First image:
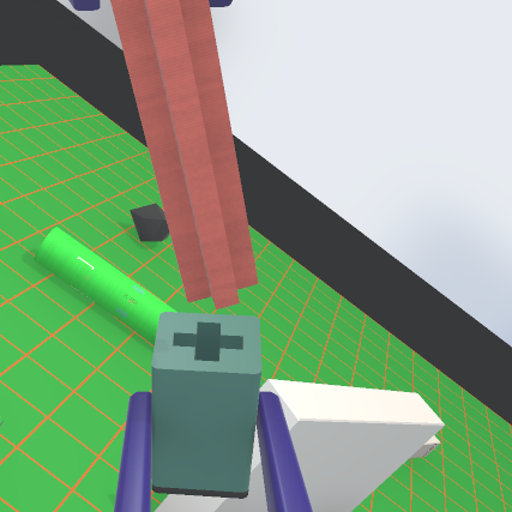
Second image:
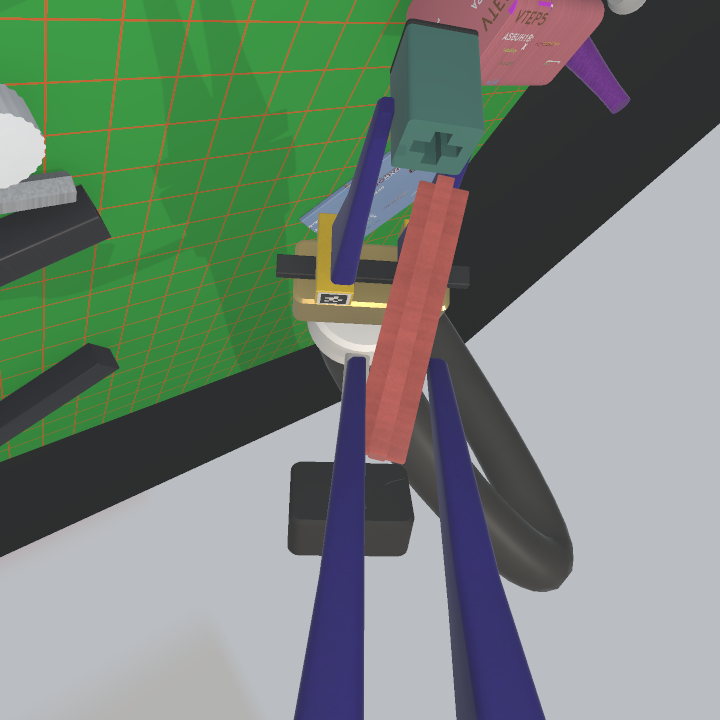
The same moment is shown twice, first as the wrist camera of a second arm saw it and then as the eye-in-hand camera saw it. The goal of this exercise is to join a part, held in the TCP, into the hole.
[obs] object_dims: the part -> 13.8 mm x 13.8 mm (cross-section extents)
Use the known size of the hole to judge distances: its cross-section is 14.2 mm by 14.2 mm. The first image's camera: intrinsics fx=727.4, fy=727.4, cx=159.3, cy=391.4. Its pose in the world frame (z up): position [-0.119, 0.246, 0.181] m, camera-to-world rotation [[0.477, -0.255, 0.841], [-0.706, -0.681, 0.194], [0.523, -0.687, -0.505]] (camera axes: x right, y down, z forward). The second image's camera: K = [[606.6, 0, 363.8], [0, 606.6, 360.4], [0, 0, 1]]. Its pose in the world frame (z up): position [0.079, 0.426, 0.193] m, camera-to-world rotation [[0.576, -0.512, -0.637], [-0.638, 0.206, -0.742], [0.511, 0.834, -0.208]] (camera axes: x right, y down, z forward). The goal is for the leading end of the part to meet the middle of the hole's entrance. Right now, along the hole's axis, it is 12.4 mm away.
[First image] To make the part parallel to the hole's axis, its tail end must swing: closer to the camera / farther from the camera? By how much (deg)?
Farther, 5°

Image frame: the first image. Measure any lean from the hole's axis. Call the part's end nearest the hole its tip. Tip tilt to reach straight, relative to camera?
5° toward the camera.

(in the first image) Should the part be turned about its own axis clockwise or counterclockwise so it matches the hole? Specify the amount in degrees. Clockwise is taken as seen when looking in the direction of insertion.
Clockwise, 12°

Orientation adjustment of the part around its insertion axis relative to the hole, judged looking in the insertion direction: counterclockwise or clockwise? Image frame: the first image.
clockwise

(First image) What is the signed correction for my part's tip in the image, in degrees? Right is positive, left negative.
-13°

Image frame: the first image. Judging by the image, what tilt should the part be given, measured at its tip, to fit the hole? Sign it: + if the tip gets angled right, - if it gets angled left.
-13°

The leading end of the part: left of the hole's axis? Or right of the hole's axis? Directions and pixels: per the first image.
Right

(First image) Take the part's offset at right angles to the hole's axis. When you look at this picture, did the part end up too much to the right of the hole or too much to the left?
right

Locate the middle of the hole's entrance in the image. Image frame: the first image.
[208, 340]

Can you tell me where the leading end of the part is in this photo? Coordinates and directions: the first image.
[221, 288]

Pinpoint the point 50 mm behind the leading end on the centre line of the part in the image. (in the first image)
[161, 9]

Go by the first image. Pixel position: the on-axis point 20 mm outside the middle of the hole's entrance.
[212, 250]

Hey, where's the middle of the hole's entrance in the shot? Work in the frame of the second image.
[435, 149]

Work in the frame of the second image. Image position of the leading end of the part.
[443, 189]

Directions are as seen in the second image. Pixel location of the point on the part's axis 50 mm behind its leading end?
[401, 358]

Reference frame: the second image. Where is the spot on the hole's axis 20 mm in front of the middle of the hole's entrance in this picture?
[438, 211]

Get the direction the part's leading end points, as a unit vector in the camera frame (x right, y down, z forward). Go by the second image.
[0.25, -0.93, 0.26]

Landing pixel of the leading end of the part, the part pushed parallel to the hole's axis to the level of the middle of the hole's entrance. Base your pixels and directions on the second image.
[442, 151]

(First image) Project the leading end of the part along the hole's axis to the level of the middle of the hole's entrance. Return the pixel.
[217, 342]

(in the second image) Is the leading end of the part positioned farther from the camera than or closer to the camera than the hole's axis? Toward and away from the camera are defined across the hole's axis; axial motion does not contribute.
Farther
